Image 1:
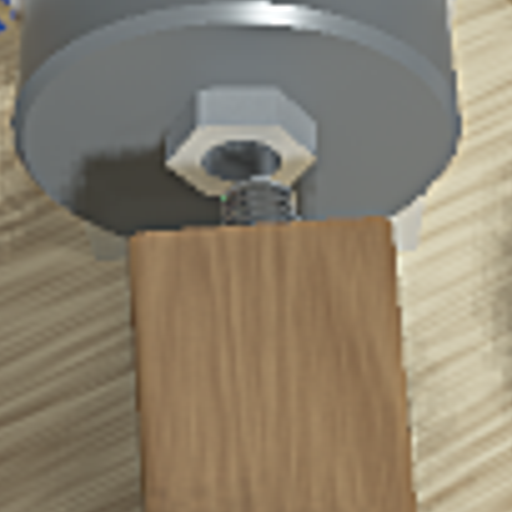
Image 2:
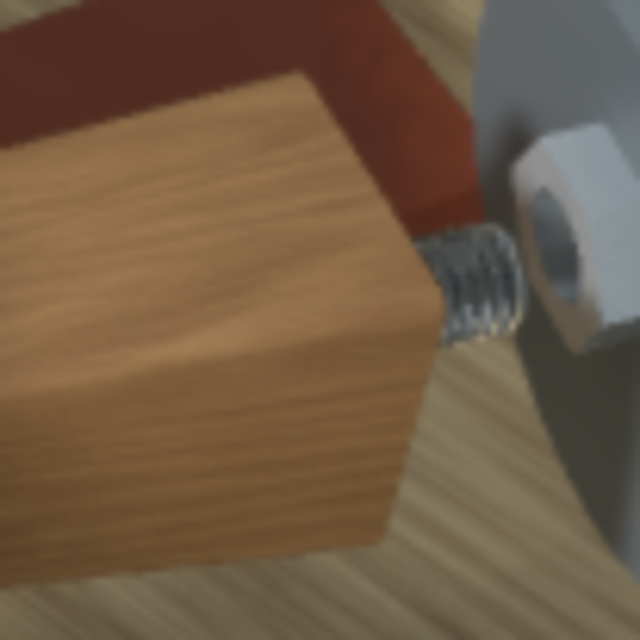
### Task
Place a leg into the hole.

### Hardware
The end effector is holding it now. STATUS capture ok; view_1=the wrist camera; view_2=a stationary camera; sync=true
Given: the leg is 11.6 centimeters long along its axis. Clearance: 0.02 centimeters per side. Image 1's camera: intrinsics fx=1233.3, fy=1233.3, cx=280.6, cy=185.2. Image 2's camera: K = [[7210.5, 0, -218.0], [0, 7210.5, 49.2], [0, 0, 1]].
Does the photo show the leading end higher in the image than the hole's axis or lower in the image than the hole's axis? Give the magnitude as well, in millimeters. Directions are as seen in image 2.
1 mm lower
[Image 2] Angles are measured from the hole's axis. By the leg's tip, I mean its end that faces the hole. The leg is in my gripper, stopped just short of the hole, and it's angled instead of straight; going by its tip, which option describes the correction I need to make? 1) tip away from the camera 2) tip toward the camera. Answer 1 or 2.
2
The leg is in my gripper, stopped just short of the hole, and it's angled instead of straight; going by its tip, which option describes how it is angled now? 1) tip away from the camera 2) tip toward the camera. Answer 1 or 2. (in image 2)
1
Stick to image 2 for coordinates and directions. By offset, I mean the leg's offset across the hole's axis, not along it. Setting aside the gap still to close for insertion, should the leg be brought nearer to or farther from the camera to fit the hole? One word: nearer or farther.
farther
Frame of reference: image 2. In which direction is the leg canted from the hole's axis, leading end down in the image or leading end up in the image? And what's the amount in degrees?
4° down
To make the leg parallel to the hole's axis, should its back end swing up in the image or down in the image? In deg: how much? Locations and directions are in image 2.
4° down
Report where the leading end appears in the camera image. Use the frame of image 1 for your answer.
(257,201)
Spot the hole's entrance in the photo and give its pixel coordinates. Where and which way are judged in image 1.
(241,161)
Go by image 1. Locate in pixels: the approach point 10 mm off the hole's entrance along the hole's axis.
(242,228)
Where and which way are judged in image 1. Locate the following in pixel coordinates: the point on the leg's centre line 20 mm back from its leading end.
(267,332)
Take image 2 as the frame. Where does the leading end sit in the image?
(499,278)
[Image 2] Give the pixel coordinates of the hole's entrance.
(556,246)
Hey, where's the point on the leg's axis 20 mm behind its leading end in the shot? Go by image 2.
(290,317)
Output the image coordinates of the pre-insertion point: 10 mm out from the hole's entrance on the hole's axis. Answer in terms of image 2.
(448,274)
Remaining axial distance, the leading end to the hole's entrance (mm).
6 mm
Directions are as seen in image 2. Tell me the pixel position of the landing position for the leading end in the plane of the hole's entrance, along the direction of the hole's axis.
(566,260)
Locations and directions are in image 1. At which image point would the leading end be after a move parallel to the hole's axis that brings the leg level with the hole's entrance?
(257,160)
